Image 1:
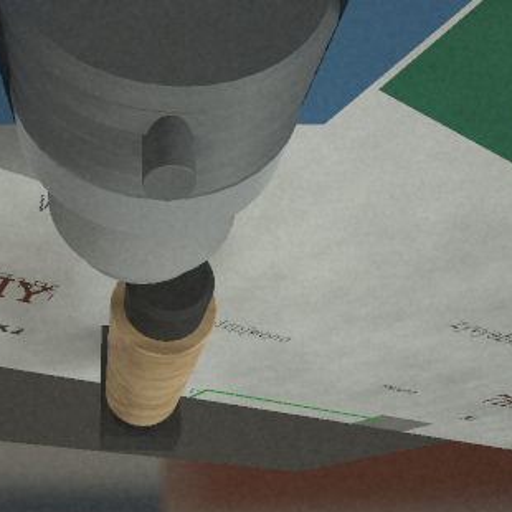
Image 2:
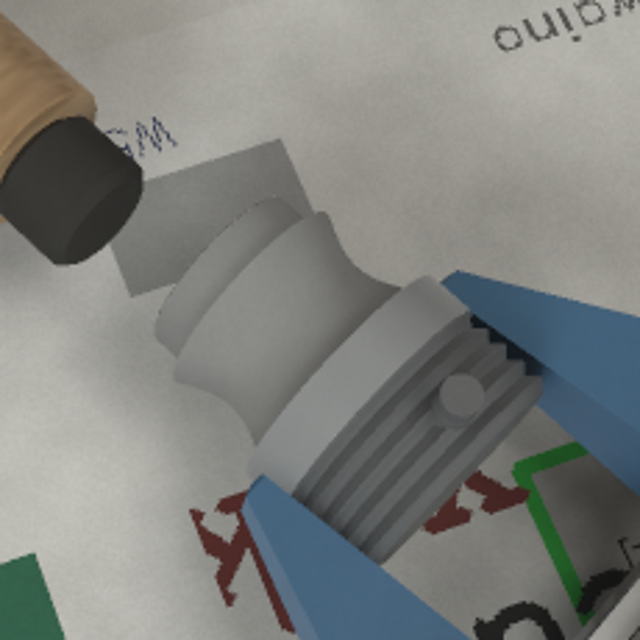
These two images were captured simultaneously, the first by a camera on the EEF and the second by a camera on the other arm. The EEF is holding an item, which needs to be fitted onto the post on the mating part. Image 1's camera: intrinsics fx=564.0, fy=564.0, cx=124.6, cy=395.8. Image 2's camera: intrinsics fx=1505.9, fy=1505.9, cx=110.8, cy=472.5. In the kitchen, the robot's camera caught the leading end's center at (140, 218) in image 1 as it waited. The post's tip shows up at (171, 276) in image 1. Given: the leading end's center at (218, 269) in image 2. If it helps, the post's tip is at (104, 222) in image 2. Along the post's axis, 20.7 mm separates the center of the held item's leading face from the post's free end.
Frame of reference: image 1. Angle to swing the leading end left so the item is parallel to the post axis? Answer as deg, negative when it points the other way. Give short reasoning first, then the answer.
Leading end at (140, 218)
50 mm back along its center line: (163, 25)
If it were straight, that would be at (164, 25)
The difference has a component of 1.1 px left
At about 6.48 px/mm, that's 1.1 / 6.48 = 0.2 mm
Its tail end leans asin(0.2 / 50) = 0° that way
Answer: 0
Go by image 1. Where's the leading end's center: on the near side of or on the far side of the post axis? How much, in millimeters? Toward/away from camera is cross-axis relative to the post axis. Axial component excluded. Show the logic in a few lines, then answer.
Image 1: leading end at (140, 218), post at (171, 276)
Image 2: leading end at (218, 269), post at (104, 222)
Let g be the gap along the axis, d the offset away from image 1's camera, and s the offset to the right in image 1
s ≈ -10.6 mm
In image 1 it looks 11.5 mm out along the axis: 0.5 g + 0.86 d + 0.06 s = 11.5
In image 2 it looks 21.9 mm out along the axis: 0.95 g + 0.28 d - 0.16 s = 21.9
Solving: g = 20.6 mm, d = 2.1 mm
Answer: 2.1 mm to the far side
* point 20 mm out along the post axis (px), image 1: (182, 235)
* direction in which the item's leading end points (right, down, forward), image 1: [-0.05, 0.29, 0.95]
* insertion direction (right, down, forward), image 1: [-0.05, 0.29, 0.95]
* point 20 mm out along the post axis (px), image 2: (179, 291)
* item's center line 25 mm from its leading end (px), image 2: (314, 356)
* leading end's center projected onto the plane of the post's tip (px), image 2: (141, 199)
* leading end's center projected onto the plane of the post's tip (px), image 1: (134, 263)
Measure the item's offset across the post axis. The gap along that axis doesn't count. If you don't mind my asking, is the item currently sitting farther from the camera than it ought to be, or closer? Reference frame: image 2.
farther
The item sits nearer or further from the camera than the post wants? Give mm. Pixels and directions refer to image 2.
Further, 7.3 mm.
